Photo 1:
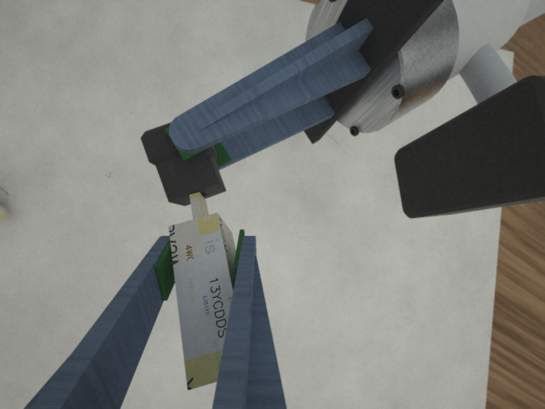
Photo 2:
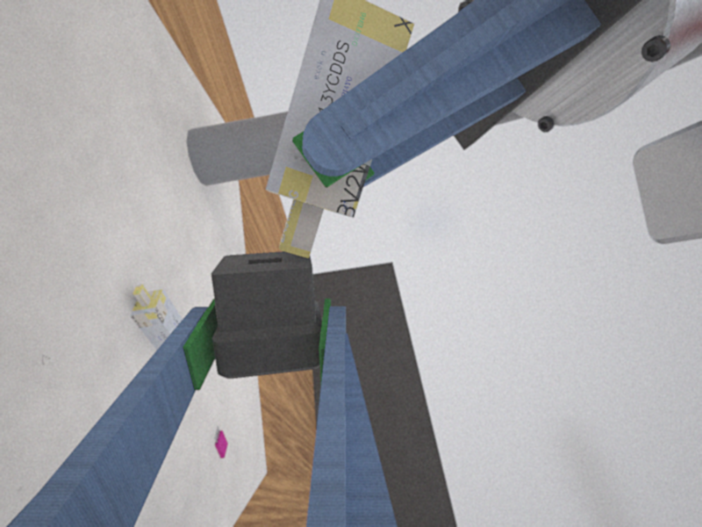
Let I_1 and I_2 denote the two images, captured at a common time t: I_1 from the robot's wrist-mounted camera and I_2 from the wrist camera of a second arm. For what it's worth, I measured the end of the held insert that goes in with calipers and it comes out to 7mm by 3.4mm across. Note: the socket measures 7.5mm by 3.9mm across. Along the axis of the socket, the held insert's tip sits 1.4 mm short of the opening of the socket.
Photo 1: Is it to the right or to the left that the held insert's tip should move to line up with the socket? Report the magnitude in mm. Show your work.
Tip at [197, 197], socket at [200, 195]
Gap along the axis ≈ 1.4 mm
Pushed straight in, it lands at [196, 193]
Its miss has a component of 2.9 px to the left
Scale that way ≈ 3.0 px/mm
Offset = 2.9 / 3.0 = 1.0 mm
=> right, 1.0 mm
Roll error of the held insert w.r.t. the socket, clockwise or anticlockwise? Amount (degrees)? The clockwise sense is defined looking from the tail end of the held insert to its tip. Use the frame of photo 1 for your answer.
anticlockwise, 1 degree
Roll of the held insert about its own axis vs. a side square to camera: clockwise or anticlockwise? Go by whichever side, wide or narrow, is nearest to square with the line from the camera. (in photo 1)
anticlockwise
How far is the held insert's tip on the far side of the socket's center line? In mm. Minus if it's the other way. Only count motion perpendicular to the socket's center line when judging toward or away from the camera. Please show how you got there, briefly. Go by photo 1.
Photo 1: tip at [197, 197], socket at [200, 195]
Photo 2: tip at [293, 253], socket at [265, 260]
Let g be the gap along the axis, d the offset away from photo 1's camera, and s the offset to the right in photo 1
s ≈ -1.0 mm
In photo 1 it looks 0.3 mm out along the axis: 0.99 g + 0.17 d = 0.3
In photo 2 it looks 6.5 mm across the axis (right is positive): -0.97 d - 0.26 s = 6.5
Solving: g = 1.4 mm, d = -6.4 mm
=> -6.4
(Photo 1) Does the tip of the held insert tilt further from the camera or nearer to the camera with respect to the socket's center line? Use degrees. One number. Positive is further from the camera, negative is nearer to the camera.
20
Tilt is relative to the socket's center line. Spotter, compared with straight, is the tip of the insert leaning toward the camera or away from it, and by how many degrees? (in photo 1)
Away from the camera, 20°
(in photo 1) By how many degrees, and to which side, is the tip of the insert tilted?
9° to the right
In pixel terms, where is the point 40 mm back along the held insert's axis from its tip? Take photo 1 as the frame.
[219, 324]
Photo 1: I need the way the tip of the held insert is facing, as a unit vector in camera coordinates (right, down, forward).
[-0.26, -0.88, 0.41]
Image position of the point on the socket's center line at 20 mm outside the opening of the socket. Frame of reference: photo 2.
[256, 170]
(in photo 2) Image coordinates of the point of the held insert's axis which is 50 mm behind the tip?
[360, 31]
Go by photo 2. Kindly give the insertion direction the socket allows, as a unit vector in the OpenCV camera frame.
[0.03, 0.96, 0.26]
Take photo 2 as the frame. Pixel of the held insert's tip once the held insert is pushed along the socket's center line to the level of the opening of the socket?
[294, 259]
